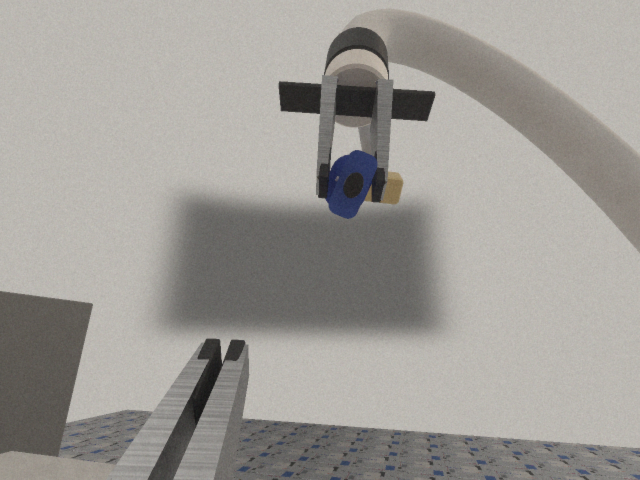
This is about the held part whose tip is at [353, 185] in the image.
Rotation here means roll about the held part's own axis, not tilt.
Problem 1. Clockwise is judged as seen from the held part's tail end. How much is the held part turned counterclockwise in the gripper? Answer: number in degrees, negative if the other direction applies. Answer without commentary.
18

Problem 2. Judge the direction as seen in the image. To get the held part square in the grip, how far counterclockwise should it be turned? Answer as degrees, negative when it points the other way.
18

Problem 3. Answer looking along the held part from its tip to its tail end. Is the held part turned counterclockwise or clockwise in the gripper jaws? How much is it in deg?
clockwise, 18°
